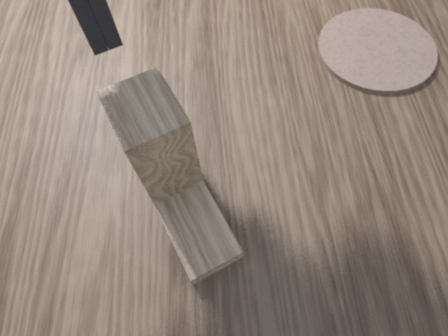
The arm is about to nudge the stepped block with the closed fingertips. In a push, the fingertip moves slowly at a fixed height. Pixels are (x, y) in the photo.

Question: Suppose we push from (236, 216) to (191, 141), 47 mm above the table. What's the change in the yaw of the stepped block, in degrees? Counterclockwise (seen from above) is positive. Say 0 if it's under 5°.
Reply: 10
